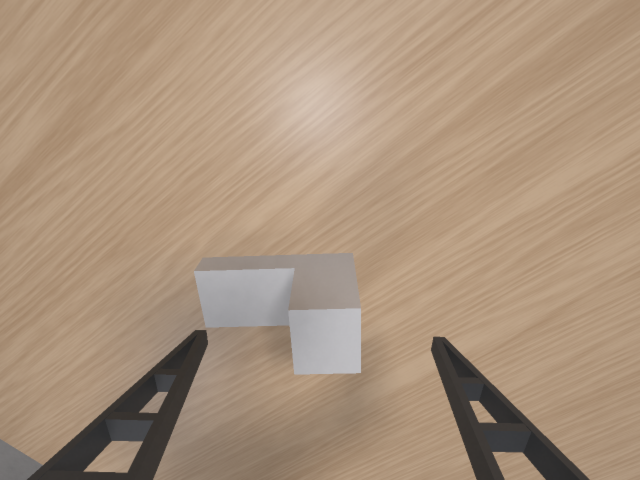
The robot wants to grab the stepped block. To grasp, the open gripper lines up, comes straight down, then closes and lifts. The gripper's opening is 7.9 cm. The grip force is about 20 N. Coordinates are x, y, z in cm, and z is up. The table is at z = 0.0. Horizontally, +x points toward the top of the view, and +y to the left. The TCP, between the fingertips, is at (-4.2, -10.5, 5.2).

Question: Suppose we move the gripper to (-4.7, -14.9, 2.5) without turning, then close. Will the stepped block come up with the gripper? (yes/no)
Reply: no

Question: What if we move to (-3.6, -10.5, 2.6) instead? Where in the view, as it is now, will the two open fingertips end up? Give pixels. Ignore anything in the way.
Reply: (224, 283) and (417, 288)

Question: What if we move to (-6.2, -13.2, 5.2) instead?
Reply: (287, 380) and (498, 386)
